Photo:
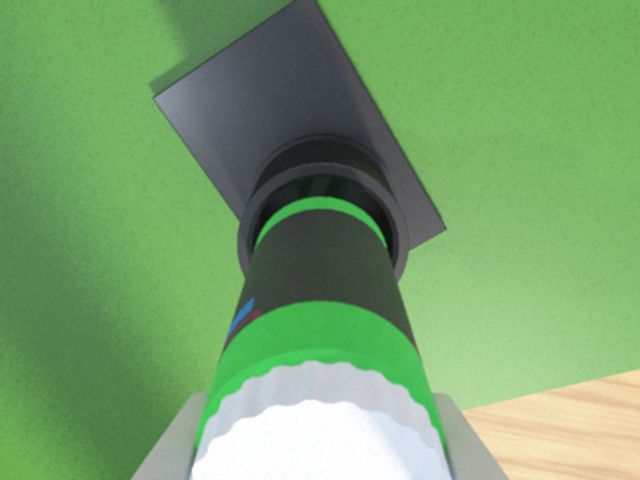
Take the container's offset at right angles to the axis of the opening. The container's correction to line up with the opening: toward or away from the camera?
Toward
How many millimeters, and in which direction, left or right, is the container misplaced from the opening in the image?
0.8 mm, left
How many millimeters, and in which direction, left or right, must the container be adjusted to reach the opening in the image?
0.8 mm, right
